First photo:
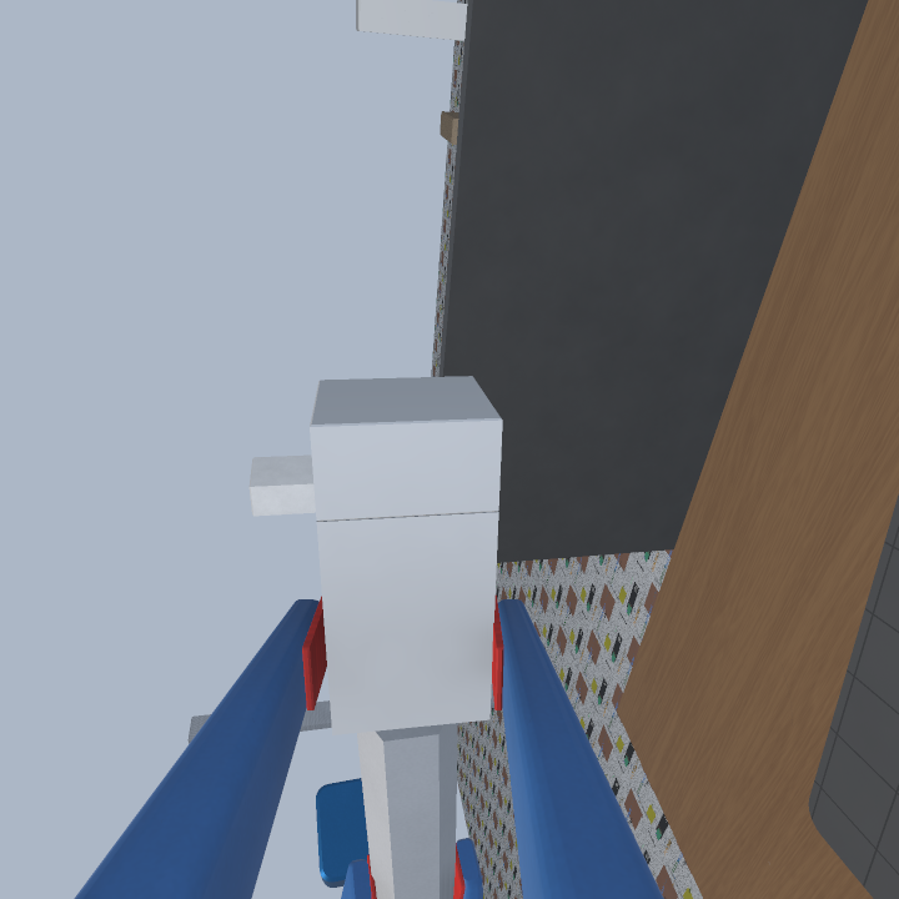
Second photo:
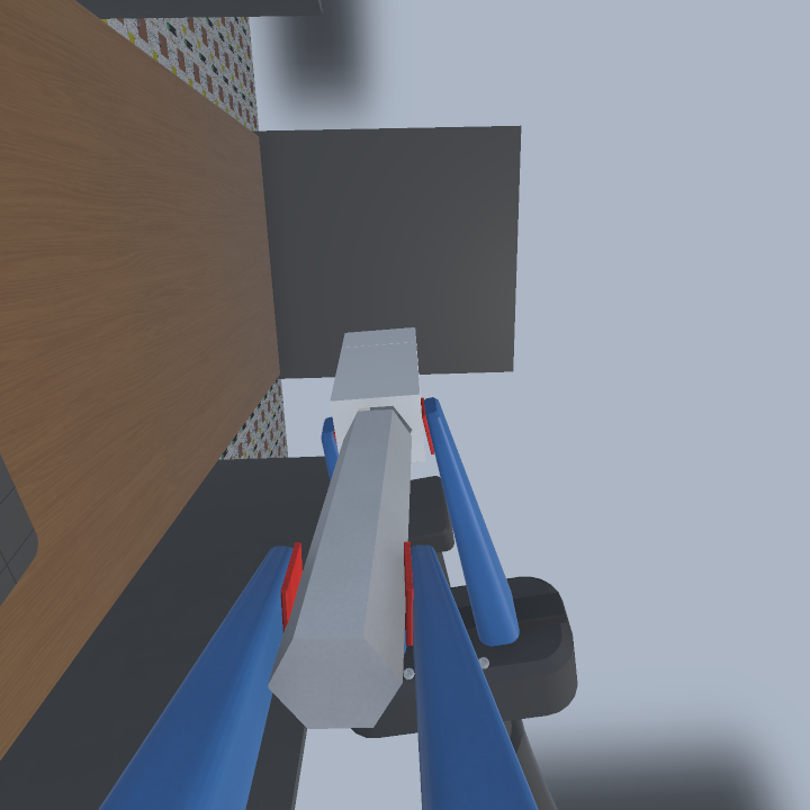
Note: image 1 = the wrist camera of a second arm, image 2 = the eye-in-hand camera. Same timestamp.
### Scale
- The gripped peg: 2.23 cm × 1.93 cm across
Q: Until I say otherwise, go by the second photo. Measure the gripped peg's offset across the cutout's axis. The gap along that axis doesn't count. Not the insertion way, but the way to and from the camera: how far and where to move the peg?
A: 2.2 mm farther from the camera
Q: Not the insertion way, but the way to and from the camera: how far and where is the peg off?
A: 2.2 mm too close to the camera
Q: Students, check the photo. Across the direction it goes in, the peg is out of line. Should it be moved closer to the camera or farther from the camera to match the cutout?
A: Farther
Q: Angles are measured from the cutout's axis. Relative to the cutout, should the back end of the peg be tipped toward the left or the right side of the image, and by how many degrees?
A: Toward the right side, 3 degrees
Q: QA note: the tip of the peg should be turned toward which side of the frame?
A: Left
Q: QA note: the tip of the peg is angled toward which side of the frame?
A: Right
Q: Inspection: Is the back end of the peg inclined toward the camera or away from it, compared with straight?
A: The back end is inclined 8° toward the camera.
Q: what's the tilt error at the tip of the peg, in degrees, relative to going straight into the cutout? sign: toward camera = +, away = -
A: -8°
